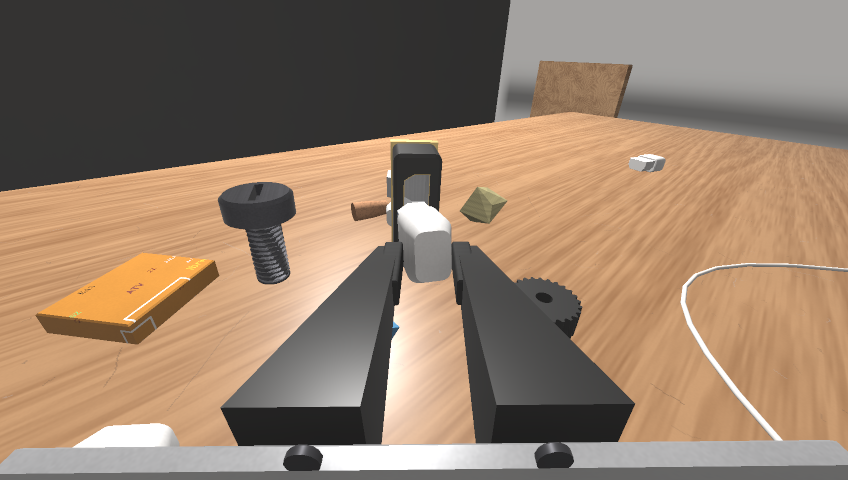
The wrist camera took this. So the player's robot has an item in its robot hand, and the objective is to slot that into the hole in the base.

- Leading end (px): [411, 224]
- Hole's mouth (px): [416, 194]
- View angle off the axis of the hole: 21°
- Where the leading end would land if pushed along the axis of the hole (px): [407, 200]
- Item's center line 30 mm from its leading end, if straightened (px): [417, 262]
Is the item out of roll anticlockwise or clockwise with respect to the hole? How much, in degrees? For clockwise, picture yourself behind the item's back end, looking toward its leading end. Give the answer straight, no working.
Anticlockwise, 3°
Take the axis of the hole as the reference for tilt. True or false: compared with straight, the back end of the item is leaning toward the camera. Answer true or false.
true
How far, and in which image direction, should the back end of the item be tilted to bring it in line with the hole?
8° to the left
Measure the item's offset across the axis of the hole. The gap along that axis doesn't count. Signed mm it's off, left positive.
5.0 mm
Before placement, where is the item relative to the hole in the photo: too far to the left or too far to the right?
It's too far to the left.
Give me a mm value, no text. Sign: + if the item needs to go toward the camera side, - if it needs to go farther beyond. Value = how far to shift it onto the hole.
2.3
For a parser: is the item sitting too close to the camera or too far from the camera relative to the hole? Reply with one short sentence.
It is too far from the camera.
